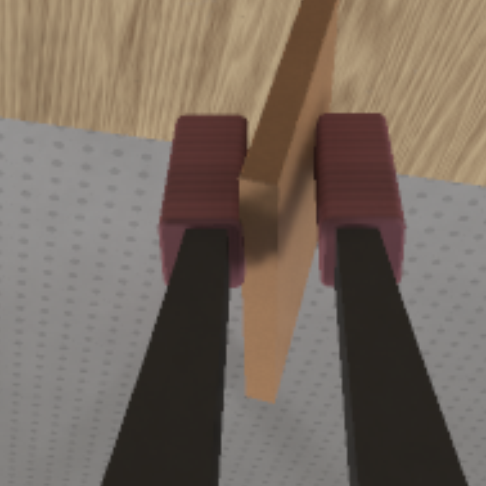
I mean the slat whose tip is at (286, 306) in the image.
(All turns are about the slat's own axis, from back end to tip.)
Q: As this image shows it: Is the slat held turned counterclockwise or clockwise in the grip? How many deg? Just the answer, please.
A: clockwise, 14°
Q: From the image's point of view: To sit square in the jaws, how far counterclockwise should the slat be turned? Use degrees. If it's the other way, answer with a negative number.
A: 14
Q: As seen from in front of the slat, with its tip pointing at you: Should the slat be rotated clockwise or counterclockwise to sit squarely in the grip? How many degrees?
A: clockwise, 14°
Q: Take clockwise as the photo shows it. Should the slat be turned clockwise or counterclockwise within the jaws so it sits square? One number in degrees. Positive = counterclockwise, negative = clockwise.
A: 14
